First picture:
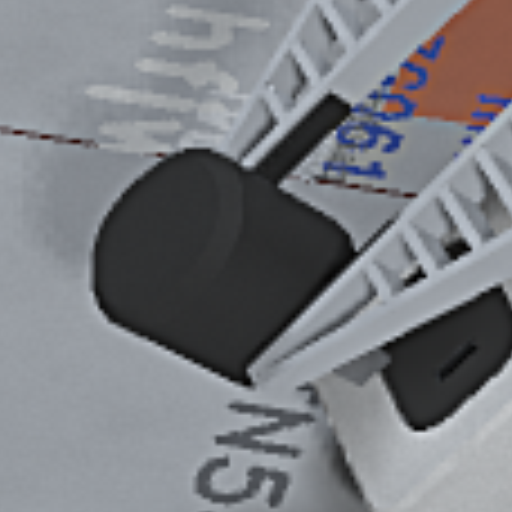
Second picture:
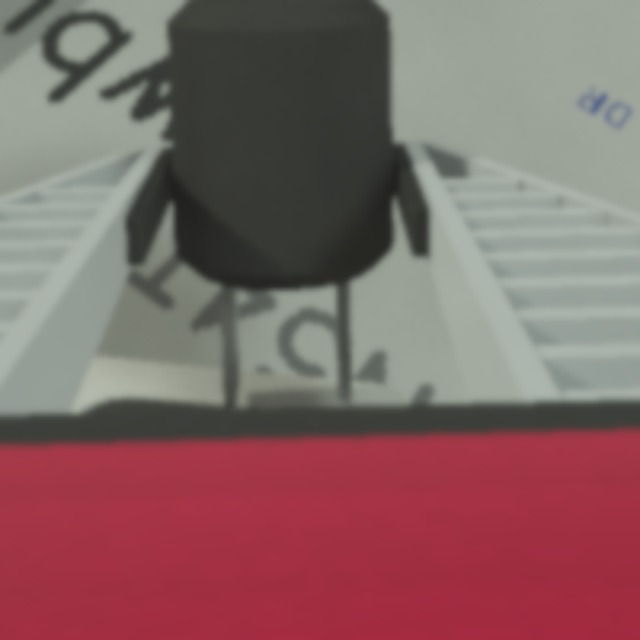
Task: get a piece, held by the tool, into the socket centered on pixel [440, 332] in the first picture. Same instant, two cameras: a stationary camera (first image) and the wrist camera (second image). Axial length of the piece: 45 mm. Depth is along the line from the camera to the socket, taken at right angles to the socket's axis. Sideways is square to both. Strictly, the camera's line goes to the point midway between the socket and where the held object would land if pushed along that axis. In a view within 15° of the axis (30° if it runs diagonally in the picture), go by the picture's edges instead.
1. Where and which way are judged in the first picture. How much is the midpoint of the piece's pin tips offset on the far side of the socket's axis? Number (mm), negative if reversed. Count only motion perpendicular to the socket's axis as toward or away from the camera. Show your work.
The first picture: tip at (359, 341), socket at (440, 332)
The second picture: tip at (288, 394), socket at (205, 450)
Let g be the gap along the axis, d the offset away from the first picture's camera, and s the offset downward in the first picture
s ≈ 7.8 mm
In the first picture it looks 9.0 mm out along the axis: 0.75 g + 0.66 d - 0.01 s = 9.0
In the second picture it looks 8.7 mm across the axis (right is positive): 0.95 d - 0.3 s = 8.7
Solving: g = 1.9 mm, d = 11.6 mm
=> 11.6
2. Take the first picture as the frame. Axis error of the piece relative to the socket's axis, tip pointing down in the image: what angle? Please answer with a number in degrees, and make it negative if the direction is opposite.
-4
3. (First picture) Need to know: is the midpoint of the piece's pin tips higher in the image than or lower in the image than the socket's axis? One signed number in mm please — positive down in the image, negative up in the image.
7.8
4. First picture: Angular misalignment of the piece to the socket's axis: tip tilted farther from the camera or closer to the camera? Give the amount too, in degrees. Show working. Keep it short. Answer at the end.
If it were straight, the piece would be seen about 50° from end-on
It's seen about 44° from end-on
Its tail end leans 50 - 44 = 6° closer to the camera, so its tip points farther from the camera
=> farther, 6 degrees
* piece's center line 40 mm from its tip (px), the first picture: (180, 245)
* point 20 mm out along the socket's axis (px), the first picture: (353, 271)
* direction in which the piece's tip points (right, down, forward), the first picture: [0.53, 0.37, 0.76]
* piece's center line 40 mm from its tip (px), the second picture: (279, 42)
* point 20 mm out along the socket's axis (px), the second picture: (223, 265)
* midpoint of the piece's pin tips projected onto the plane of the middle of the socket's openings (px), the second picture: (286, 411)
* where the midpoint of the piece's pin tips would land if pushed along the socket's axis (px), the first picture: (368, 347)
